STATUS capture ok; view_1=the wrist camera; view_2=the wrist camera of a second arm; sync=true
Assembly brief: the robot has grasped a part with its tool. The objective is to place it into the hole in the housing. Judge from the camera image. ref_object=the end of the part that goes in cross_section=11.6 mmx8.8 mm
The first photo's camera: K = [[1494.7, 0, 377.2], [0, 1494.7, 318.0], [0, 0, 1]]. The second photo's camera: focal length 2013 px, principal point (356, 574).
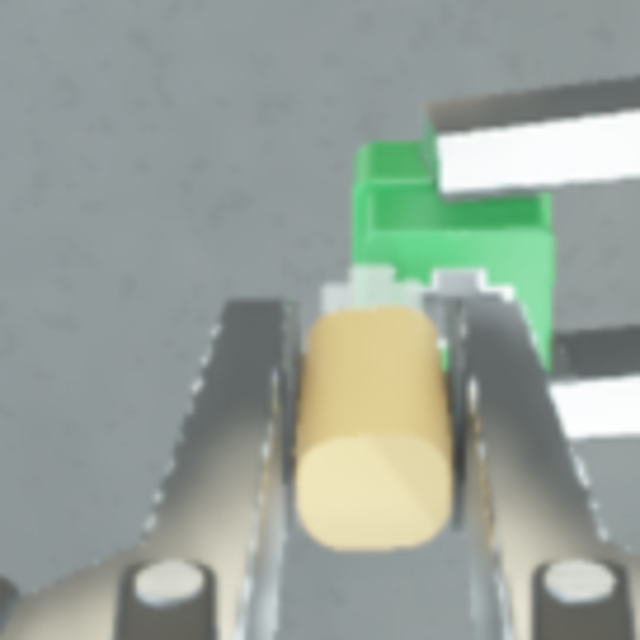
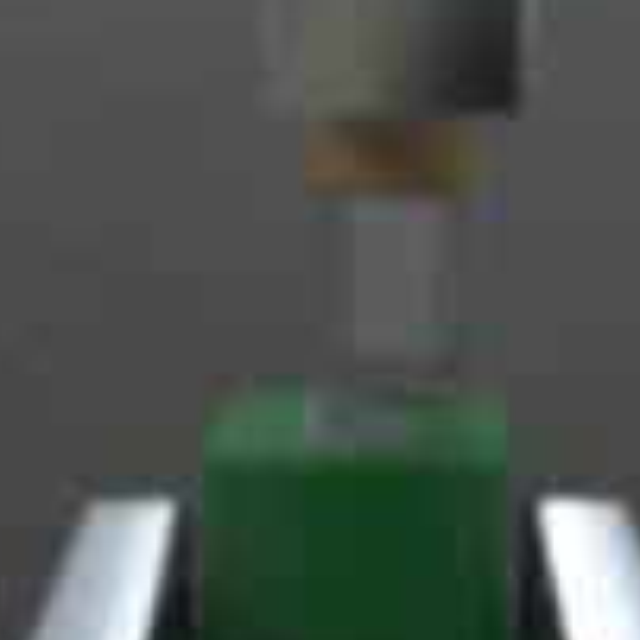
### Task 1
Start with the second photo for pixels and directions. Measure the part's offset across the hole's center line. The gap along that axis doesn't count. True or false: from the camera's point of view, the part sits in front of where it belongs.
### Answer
False

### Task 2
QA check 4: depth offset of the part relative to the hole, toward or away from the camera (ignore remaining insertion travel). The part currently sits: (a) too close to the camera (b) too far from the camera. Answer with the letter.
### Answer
b

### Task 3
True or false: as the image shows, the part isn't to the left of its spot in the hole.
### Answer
True
